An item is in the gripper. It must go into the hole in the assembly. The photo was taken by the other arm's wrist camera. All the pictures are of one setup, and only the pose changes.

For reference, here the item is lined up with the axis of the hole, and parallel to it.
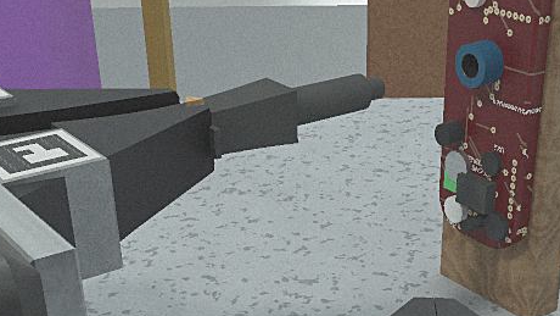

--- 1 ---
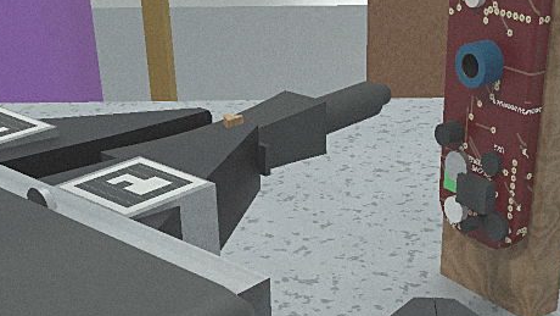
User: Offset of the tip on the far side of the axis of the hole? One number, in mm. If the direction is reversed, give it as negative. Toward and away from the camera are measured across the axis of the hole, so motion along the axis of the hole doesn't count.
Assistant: 1.0
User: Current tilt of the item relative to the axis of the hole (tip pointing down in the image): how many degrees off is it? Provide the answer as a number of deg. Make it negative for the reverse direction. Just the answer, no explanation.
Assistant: -4
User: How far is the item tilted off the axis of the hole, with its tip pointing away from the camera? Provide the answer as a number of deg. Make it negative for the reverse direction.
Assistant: 12

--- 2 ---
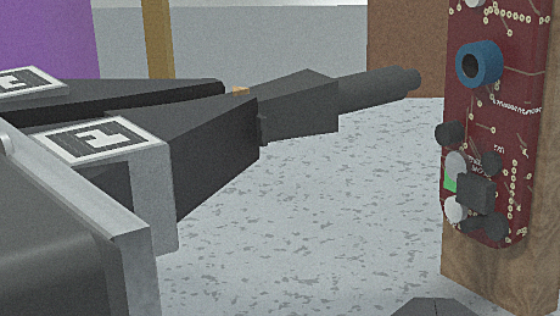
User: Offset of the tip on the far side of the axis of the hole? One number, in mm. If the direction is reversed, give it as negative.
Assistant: 0.3
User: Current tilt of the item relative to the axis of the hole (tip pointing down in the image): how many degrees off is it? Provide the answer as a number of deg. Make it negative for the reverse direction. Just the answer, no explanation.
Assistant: 0
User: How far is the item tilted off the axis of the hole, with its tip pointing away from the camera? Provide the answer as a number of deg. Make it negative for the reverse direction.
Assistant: 0

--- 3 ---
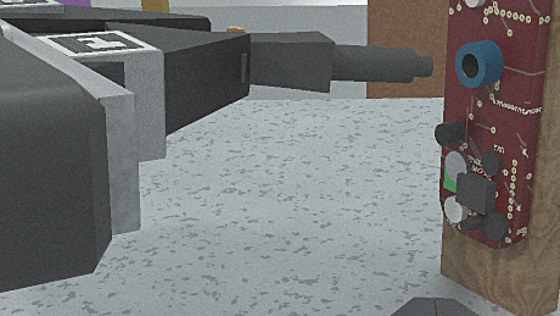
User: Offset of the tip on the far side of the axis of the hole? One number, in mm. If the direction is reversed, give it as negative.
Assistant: 0.9
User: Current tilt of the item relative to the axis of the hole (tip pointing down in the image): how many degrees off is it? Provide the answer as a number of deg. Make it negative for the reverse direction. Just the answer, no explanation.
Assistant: 13
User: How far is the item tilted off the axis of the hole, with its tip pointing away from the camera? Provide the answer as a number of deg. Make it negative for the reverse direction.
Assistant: -13

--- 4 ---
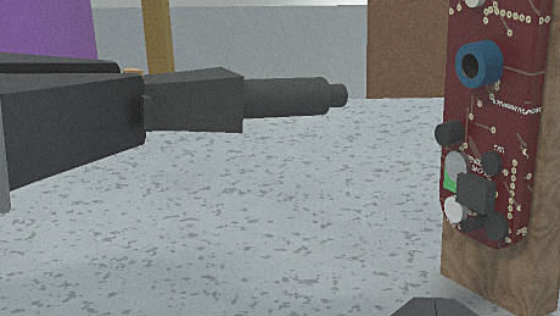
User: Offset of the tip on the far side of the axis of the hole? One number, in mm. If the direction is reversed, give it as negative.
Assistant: -2.4
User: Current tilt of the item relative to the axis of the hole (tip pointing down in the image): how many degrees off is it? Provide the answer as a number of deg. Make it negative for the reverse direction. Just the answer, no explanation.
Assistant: 9
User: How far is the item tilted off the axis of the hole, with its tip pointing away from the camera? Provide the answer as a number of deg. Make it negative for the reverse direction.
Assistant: -4
